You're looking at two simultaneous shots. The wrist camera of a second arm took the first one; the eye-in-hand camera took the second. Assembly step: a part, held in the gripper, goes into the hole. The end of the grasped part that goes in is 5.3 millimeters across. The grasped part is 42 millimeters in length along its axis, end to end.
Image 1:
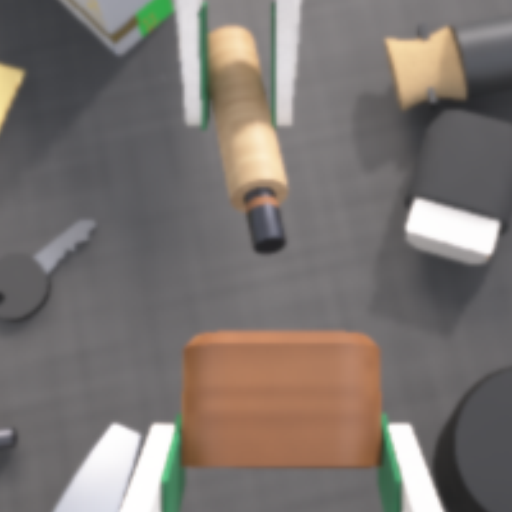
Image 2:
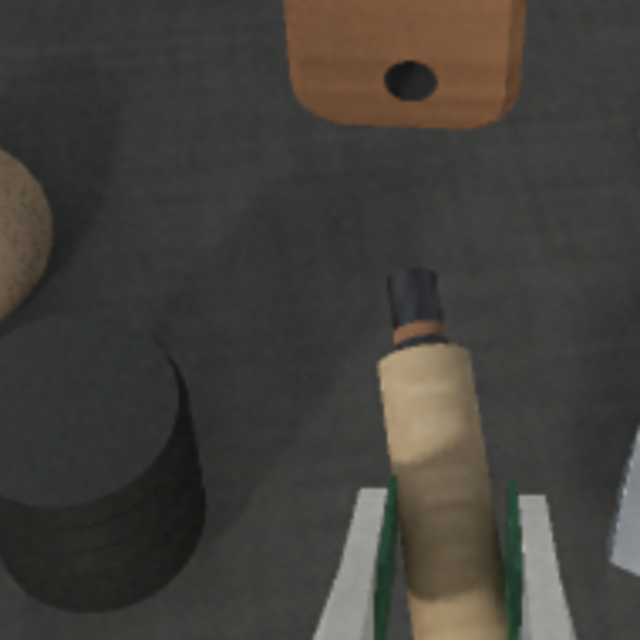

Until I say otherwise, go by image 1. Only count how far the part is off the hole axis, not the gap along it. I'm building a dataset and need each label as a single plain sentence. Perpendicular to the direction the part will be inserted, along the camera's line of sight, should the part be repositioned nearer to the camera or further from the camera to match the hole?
It should be repositioned nearer to the camera.
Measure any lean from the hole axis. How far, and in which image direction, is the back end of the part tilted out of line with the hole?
11° to the left
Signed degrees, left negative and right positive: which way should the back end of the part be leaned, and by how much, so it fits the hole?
+11°
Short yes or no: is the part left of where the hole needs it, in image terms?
Yes
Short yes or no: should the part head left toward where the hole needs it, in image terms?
No
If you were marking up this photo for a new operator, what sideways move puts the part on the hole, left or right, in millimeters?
Right, 1 mm
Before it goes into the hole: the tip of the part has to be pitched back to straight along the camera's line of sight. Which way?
Away from the lens
